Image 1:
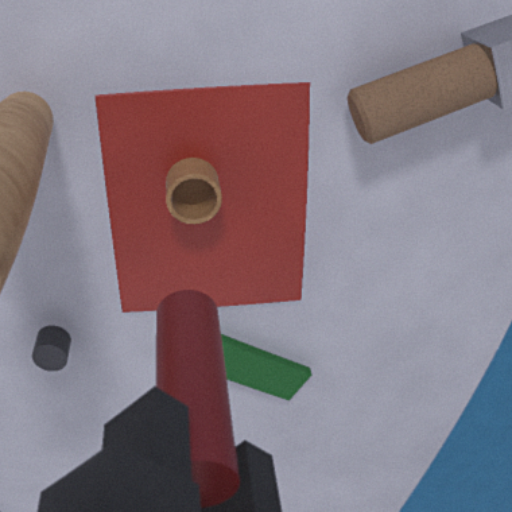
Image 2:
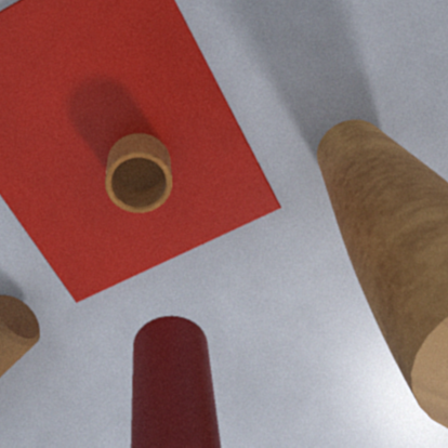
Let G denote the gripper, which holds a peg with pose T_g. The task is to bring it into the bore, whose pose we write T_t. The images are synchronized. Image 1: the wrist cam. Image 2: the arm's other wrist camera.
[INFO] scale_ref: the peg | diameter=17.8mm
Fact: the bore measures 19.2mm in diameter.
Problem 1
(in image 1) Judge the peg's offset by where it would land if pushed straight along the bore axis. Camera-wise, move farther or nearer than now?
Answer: Farther

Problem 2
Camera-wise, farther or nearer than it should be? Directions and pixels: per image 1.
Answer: Nearer

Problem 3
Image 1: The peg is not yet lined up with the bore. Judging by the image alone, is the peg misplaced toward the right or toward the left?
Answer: Toward the left
